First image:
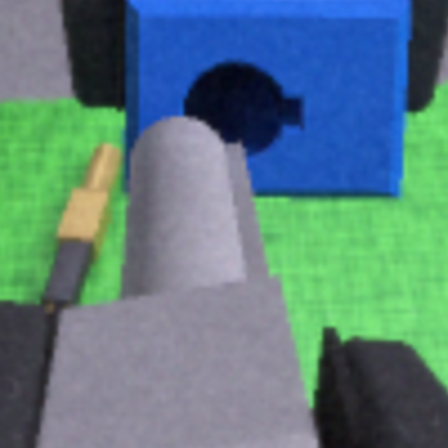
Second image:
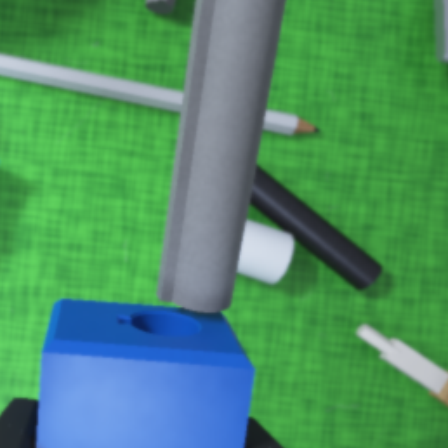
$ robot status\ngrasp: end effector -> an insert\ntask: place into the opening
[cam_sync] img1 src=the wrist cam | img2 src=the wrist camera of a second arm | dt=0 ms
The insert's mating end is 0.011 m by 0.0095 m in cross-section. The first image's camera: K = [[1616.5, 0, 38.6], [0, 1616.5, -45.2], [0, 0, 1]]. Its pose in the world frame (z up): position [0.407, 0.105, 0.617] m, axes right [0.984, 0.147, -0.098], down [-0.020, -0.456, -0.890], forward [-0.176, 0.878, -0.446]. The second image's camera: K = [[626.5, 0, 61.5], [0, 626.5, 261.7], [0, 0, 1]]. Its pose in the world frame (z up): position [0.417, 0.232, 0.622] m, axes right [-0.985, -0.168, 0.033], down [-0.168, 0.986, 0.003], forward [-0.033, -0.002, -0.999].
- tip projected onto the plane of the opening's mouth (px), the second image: [196, 315]

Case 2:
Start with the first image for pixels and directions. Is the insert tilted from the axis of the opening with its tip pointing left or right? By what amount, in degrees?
0 deg
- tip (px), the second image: [198, 298]
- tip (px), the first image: [179, 165]
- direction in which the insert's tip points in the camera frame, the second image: [-0.07, 0.94, 0.35]
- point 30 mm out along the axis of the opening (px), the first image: [257, 230]
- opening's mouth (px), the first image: [233, 113]

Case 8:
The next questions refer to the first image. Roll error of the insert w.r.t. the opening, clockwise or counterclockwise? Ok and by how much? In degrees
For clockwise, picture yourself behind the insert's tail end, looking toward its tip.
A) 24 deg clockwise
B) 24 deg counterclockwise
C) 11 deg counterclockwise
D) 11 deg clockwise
C

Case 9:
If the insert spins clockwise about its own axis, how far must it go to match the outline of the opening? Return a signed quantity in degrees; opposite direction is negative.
11
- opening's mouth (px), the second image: [164, 322]
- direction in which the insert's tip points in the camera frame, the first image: [0.07, -0.12, 0.99]

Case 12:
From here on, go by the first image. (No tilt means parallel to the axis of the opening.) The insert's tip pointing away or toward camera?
away

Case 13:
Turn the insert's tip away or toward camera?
toward

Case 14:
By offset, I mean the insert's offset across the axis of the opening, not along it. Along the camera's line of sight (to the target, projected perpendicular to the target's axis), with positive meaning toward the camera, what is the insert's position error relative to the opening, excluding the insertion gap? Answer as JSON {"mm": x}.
{"mm": -4}

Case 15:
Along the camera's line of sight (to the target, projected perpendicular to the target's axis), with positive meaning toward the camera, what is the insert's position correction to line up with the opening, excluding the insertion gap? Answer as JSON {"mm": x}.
{"mm": 4}
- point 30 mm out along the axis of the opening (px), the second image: [187, 109]
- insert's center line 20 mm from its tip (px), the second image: [220, 166]
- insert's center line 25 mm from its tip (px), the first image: [182, 240]
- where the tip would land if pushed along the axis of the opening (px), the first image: [178, 156]

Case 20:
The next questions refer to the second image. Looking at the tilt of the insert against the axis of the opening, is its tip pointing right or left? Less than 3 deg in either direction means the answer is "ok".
ok
